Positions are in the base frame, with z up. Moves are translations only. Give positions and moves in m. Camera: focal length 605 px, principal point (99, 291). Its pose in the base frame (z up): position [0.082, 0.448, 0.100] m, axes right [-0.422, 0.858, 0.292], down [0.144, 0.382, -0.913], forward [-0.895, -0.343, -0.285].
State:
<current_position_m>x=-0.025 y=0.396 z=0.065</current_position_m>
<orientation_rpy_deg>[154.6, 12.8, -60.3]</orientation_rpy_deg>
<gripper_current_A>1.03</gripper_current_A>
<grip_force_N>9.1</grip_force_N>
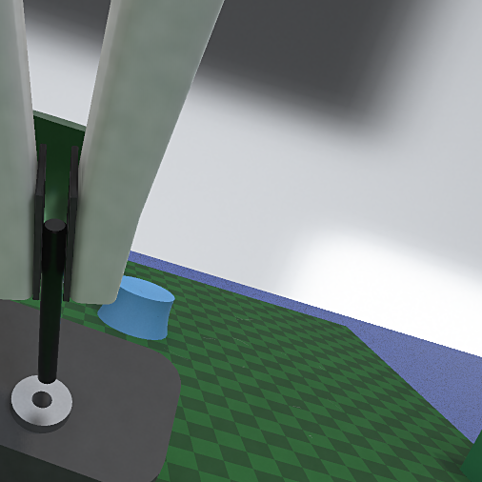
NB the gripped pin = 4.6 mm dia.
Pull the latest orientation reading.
[154.6, 12.8, -60.3]
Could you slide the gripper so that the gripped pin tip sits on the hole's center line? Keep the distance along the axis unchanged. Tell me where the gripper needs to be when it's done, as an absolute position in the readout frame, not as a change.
x=-0.025 y=0.396 z=0.065
